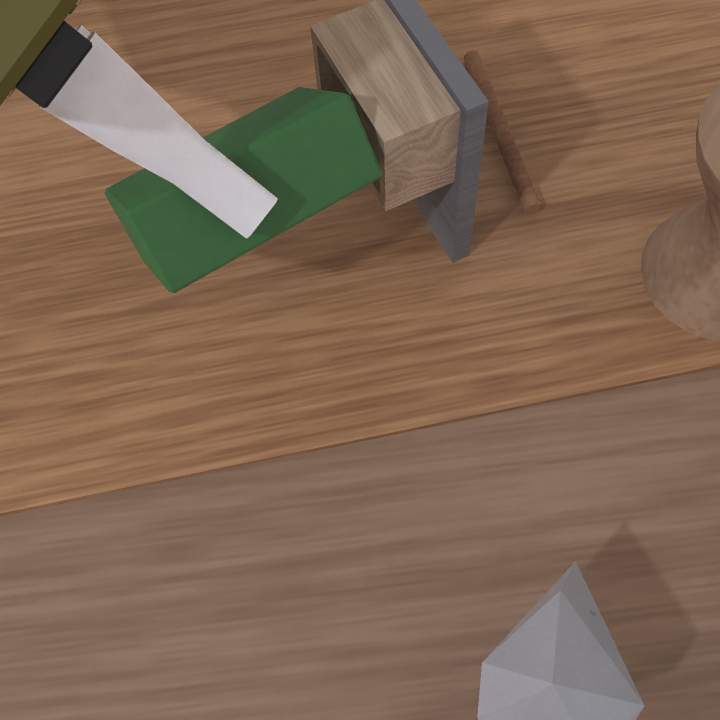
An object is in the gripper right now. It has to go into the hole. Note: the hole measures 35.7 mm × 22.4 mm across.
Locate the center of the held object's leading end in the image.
[340, 128]
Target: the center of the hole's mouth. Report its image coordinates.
[348, 120]
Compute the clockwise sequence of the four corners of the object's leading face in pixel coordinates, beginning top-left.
[302, 88], [349, 95], [382, 172], [333, 157]
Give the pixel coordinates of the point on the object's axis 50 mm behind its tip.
[163, 225]
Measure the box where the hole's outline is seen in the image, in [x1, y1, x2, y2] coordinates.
[316, 42, 380, 196]
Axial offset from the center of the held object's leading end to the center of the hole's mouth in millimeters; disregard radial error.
5 mm
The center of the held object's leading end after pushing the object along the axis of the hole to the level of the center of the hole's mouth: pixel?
[358, 121]
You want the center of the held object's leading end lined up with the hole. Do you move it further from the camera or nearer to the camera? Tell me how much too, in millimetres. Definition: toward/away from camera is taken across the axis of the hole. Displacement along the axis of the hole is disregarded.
further, 8 mm
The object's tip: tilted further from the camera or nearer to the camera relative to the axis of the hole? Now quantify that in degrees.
further, 3°
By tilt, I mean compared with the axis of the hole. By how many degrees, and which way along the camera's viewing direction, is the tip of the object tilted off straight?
3° away from the camera
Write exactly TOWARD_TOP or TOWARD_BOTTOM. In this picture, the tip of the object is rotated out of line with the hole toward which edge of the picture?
TOWARD_TOP
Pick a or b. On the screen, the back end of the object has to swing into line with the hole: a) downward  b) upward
b
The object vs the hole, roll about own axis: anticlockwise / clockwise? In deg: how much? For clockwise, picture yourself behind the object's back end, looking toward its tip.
anticlockwise, 40°
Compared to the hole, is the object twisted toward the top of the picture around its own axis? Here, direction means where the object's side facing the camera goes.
yes
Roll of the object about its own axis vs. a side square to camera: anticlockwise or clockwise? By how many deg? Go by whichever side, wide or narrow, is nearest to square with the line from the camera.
clockwise, 14°
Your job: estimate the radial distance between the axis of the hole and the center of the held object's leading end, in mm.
8 mm
